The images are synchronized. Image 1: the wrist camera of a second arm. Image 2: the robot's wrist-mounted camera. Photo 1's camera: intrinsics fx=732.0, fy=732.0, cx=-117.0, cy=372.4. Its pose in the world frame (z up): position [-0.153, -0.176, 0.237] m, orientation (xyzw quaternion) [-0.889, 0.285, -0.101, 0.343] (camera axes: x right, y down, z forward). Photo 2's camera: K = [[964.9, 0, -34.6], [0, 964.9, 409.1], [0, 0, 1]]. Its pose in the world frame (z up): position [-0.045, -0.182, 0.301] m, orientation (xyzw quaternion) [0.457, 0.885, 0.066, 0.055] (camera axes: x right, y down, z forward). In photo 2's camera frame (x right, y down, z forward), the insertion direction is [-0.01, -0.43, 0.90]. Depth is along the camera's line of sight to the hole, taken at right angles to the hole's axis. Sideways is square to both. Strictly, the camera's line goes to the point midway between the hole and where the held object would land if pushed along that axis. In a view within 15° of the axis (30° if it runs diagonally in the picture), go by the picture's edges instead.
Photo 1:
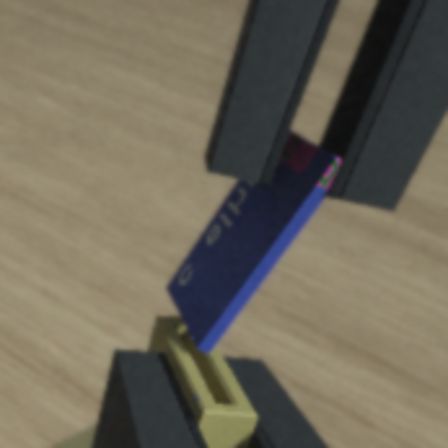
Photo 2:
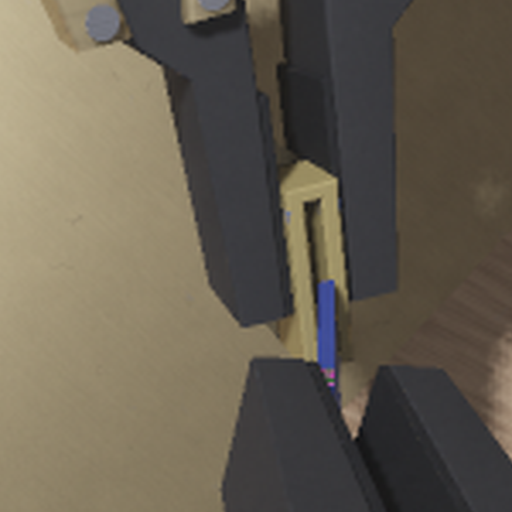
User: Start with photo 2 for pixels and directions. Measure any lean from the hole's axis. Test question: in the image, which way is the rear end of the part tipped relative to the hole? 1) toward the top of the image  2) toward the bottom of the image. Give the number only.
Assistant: 2

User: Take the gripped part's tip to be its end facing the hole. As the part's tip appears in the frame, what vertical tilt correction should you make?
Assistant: Tip tilted down

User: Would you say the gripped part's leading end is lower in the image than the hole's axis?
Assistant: yes

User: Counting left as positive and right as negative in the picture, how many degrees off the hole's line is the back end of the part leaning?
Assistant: 19°

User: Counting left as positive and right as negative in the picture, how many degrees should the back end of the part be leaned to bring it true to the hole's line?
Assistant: -19°

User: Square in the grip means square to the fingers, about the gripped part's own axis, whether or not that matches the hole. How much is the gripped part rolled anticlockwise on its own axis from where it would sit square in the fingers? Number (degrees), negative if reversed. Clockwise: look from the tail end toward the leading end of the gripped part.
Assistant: 15
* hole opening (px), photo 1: (202, 359)
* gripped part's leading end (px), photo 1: (184, 318)
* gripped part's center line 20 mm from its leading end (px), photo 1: (258, 213)
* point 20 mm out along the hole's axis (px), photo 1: (239, 239)
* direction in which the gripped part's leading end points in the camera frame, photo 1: [-0.37, 0.78, 0.50]
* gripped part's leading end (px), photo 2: (331, 351)
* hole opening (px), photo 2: (321, 280)
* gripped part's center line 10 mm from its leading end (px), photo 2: (330, 383)
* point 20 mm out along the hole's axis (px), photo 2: (374, 327)
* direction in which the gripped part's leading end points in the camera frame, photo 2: [0.31, -0.50, 0.81]
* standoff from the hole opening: 1 mm
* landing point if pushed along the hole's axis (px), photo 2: (328, 349)
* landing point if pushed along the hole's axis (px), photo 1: (183, 324)
